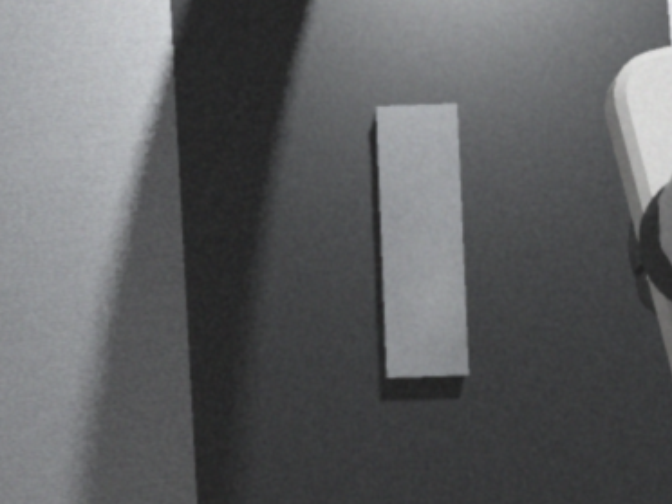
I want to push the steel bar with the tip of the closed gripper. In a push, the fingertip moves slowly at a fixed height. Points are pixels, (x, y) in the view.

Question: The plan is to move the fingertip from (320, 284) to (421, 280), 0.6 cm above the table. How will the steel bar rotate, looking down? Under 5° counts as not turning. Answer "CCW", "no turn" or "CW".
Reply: CCW
